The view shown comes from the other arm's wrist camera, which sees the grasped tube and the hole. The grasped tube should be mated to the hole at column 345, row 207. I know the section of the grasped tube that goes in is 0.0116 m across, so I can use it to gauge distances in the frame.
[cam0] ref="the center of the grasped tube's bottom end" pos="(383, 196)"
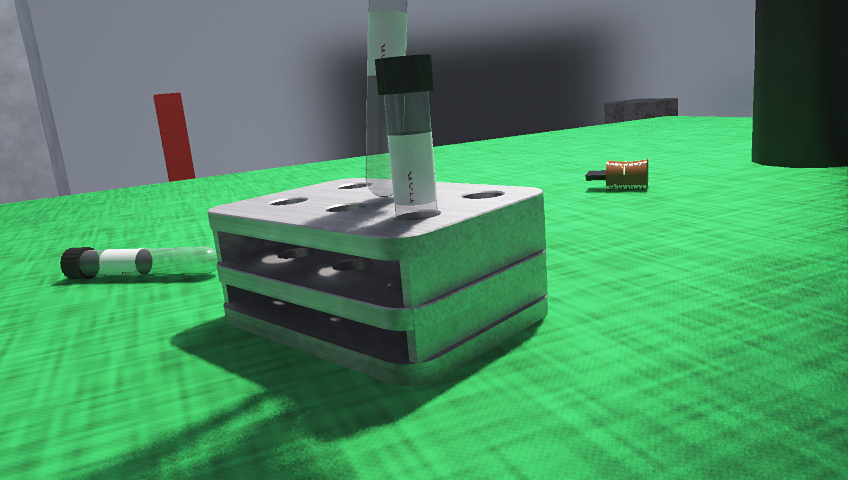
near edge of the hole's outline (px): (345, 211)
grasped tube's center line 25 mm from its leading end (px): (385, 116)
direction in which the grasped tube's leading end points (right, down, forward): [-0.03, 0.98, 0.19]

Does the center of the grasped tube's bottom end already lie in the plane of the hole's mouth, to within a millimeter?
yes
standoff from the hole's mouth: 0.8 mm
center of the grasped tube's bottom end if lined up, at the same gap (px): (345, 204)
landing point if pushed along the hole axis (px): (383, 199)

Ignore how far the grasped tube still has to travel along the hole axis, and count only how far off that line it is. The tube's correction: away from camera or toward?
Toward the camera.

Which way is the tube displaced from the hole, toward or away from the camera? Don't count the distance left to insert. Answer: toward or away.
away

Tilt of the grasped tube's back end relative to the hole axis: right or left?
right

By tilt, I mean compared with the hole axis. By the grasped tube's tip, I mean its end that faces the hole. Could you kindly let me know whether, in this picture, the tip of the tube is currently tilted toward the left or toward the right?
The tip is tilted toward the left.
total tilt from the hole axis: 8°
